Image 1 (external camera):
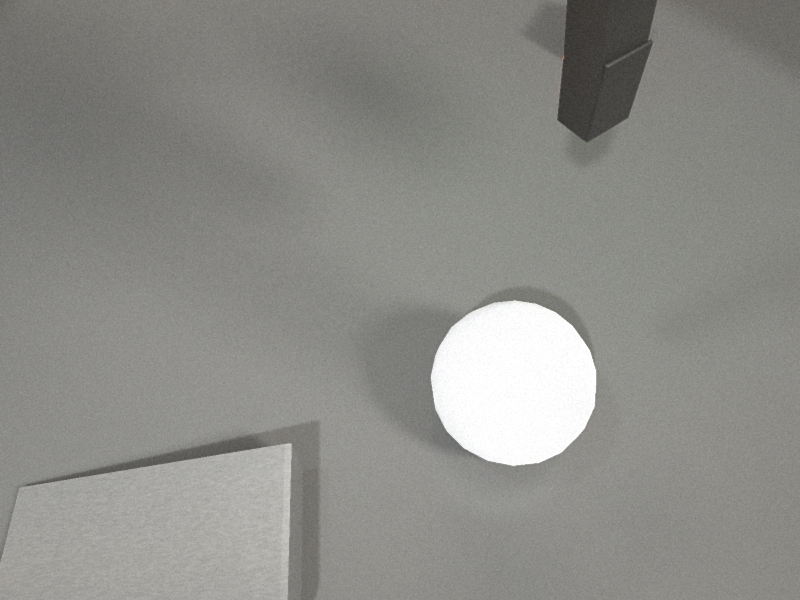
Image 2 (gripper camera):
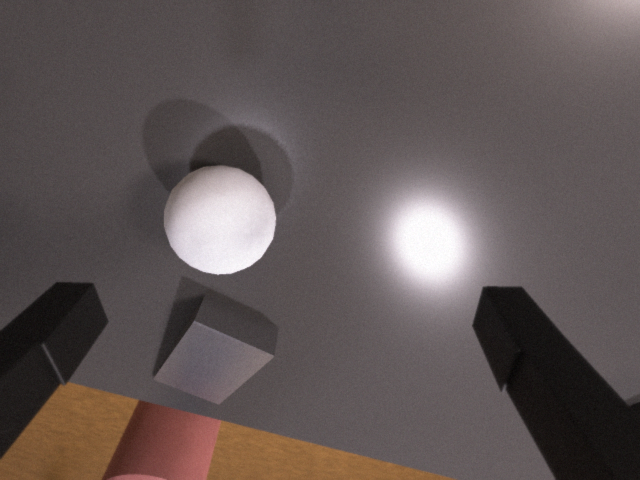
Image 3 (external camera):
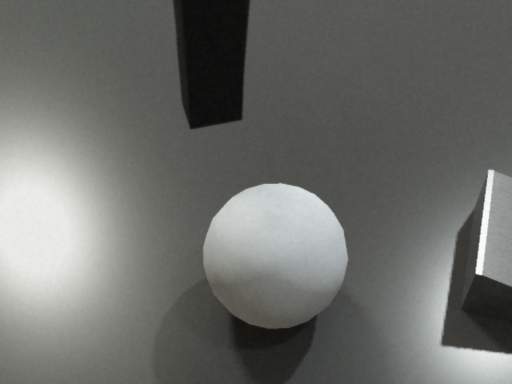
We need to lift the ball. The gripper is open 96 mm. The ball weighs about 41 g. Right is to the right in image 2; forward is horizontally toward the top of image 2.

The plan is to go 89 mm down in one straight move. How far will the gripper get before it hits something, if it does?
About 68 mm
